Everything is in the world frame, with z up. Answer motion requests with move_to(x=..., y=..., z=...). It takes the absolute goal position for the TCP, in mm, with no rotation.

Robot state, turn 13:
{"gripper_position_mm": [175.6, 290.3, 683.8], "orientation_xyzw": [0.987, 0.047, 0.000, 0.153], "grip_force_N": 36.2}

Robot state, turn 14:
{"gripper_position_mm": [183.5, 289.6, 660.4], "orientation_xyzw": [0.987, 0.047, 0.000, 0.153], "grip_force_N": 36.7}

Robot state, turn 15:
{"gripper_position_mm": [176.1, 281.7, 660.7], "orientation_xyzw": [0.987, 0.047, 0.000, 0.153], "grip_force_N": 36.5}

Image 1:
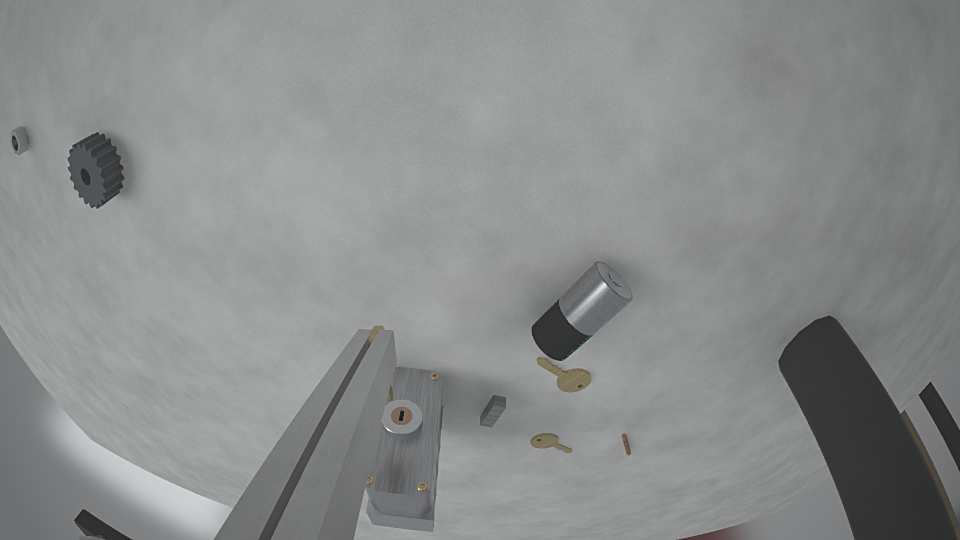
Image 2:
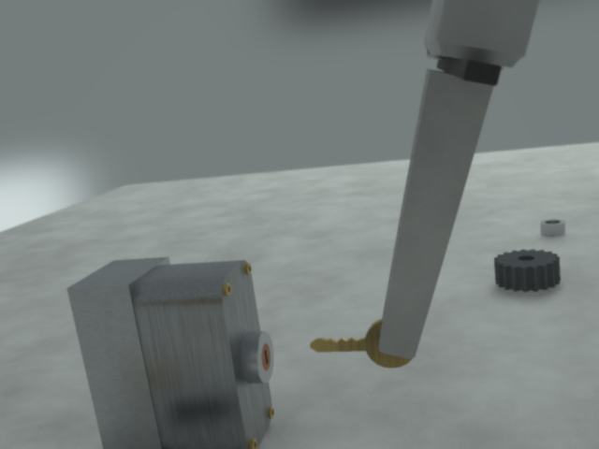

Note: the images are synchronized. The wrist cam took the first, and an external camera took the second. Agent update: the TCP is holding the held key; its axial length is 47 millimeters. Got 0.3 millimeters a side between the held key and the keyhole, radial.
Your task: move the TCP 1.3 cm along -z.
move_to(x=176.1, y=281.7, z=647.7)
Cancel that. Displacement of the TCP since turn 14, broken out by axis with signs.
[-7.4, -7.9, 0.3]
